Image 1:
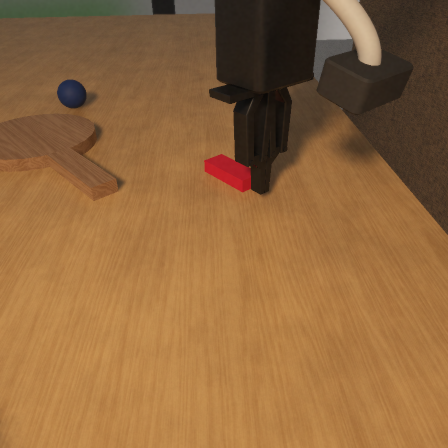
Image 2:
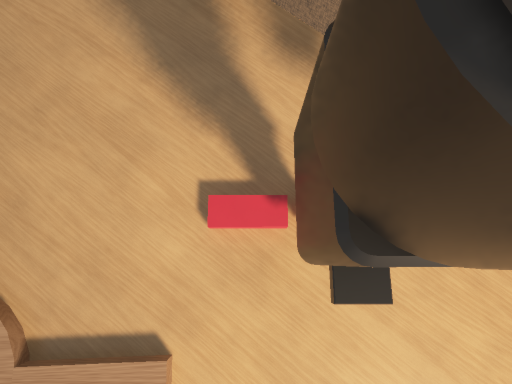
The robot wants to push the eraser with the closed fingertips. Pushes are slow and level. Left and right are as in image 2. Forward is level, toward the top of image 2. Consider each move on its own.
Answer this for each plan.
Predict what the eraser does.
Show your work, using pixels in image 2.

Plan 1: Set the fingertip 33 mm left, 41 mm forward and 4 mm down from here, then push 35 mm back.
Center of mass: [248, 212]
Path: [266, 169] to [267, 213]
Looking along the push, its line passes 14 mm left of the center of mass.
Pushing on the left turns it clockwise.
Answer: It slides, and turns clockwise by about 30° (seen from above).

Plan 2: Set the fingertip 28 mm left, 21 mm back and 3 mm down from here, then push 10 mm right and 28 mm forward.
Center of mass: [248, 212]
Path: [275, 249] to [287, 211]
Looking along the push, its line passes 28 mm right of the center of mass.
Pushing on the right turns it counterclockwise.
Answer: It slides, and turns counterclockwise by about 30° (seen from above).
